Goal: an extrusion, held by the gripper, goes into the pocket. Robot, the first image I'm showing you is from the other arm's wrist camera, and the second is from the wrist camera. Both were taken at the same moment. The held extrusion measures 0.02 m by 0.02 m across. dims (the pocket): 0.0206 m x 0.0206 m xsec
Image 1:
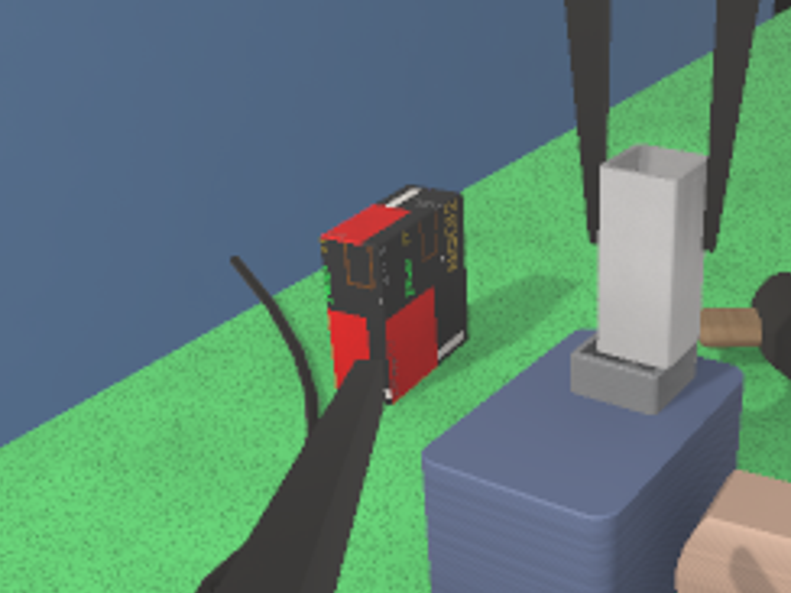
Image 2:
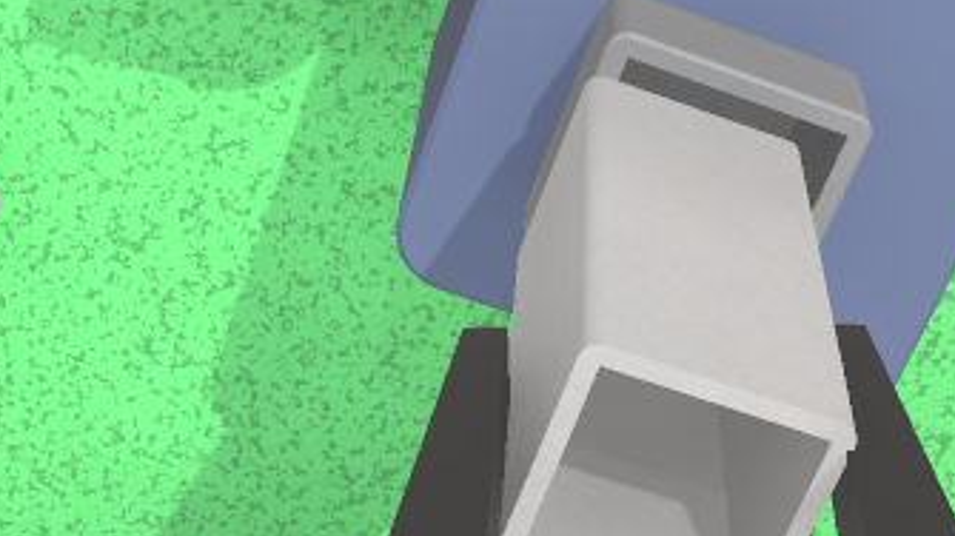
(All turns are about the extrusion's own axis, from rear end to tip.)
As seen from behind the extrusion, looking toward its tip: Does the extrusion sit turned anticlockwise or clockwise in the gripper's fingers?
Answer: clockwise
